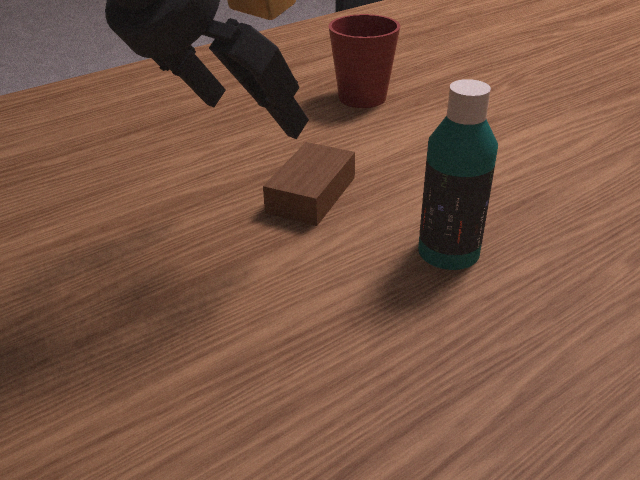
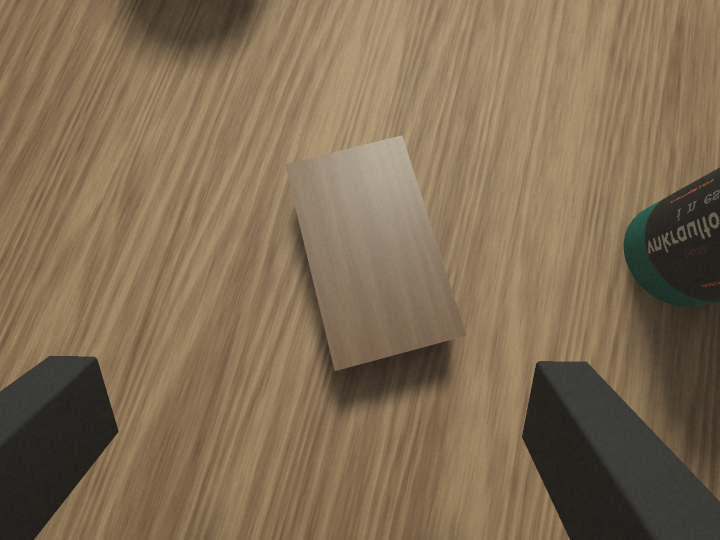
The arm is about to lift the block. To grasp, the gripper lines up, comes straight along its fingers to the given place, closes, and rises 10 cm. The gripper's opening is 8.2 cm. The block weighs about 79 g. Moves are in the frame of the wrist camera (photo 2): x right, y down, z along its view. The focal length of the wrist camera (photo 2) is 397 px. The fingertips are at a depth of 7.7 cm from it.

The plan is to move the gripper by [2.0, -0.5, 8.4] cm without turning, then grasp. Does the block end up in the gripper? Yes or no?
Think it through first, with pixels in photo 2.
Open fingertips: [288, 319] and [490, 321]
Their height above the table: 2.1 cm
Way in: clear.
The fingers overlap it by 1.6 cm from their tips.
Width at the pads: 5.6 cm
Once gripped, the pads press on it about 5° from head-on.
Weight: about 79 g
Center of mass: [370, 254]
The pads can hold that.
Answer: Yes

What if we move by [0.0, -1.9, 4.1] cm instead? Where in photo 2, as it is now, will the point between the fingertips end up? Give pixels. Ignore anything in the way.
[331, 289]

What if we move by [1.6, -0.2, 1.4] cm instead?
[393, 372]
